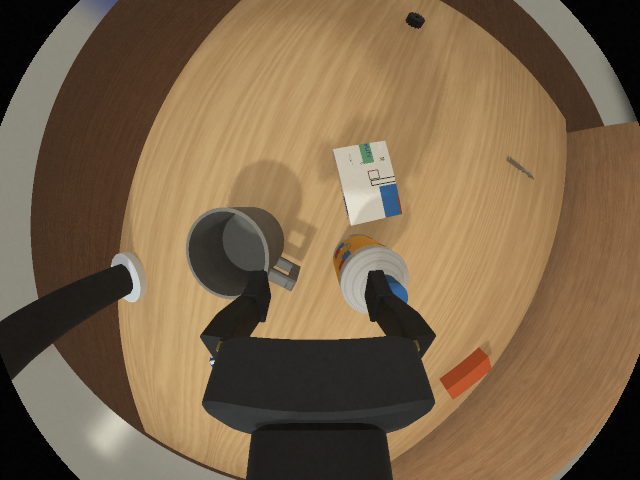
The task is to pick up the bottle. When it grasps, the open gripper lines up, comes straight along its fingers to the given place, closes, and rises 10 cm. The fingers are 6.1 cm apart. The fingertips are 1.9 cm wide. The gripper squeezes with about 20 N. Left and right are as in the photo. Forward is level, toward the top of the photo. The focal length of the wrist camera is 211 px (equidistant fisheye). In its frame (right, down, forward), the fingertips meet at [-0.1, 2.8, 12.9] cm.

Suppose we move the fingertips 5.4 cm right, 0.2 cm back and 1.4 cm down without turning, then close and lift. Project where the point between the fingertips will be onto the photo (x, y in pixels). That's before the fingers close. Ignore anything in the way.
[392, 279]

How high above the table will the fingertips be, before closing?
12.4 cm

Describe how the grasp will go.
It's held firmly, and lifts cleanly.

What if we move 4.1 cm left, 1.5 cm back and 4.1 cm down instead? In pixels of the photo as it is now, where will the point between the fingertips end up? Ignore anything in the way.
[269, 283]

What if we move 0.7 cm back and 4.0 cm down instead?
[317, 274]
